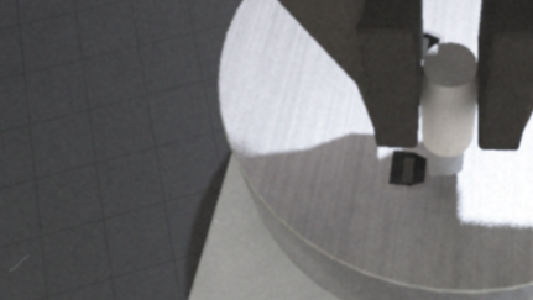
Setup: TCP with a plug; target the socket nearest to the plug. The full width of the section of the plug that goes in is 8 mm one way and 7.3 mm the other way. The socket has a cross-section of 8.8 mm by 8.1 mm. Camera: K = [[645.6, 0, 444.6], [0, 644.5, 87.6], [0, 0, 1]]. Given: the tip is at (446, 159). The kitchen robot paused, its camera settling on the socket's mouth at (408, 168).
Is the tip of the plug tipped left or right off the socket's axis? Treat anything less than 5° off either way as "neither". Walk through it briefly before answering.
Tip at (446, 159)
30 mm back along its center line: (449, 88)
If it were straight, that would be at (459, 85)
The difference has a component of 9.6 px left
At about 5.48 px/mm, that's 9.6 / 5.48 = 1.8 mm
Its tail end leans asin(1.8 / 30) = 3° that way, so its tip points right
So: neither
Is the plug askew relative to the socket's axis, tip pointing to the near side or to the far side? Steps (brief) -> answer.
If it were straight, the plug would be seen about 27° from end-on
It's seen about 25° from end-on
Its tail end leans 27 - 25 = 2° to the near side, so its tip points to the far side
So: Far side
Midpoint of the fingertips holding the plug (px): (449, 89)
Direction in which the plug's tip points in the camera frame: [-0.02, 0.52, 0.85]
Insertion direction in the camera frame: [-0.08, 0.55, 0.83]
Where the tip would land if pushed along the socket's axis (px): (444, 171)
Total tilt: 4°
